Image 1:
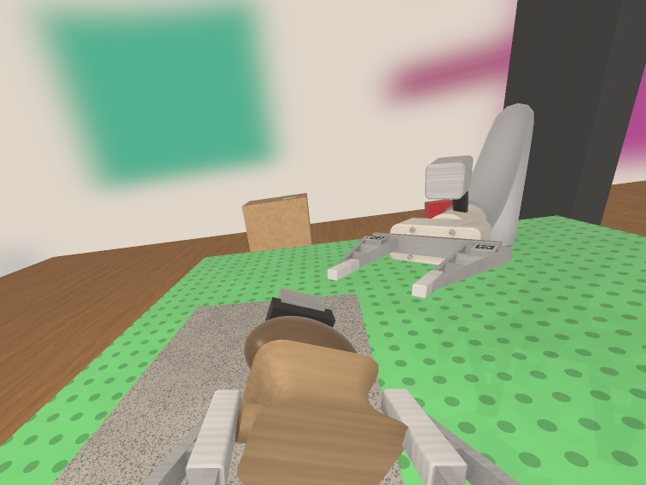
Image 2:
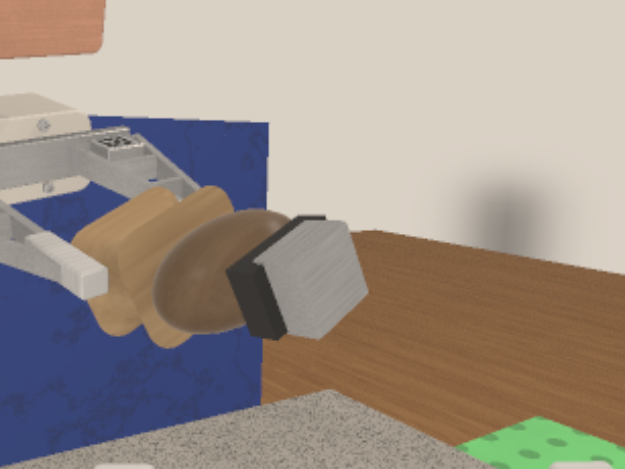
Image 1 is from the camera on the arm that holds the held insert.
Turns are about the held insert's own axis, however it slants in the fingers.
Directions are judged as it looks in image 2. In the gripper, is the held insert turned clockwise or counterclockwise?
Counterclockwise

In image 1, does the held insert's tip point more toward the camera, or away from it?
Away
